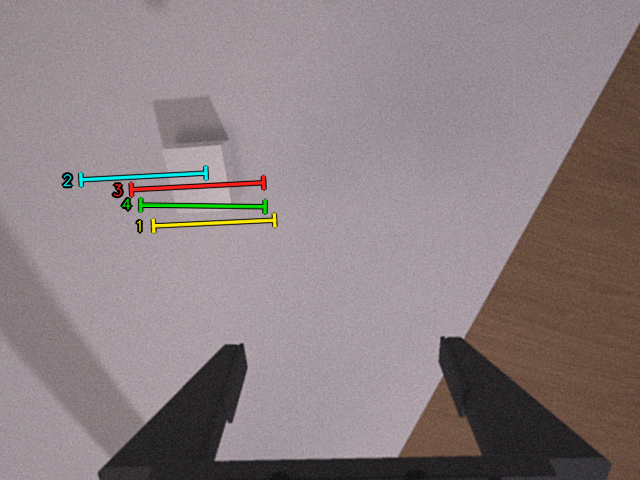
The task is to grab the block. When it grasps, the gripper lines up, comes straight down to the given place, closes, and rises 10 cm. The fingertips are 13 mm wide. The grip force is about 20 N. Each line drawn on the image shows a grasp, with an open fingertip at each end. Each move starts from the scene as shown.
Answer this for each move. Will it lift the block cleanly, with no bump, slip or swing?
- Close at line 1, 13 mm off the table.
No.
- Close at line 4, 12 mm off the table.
Yes.
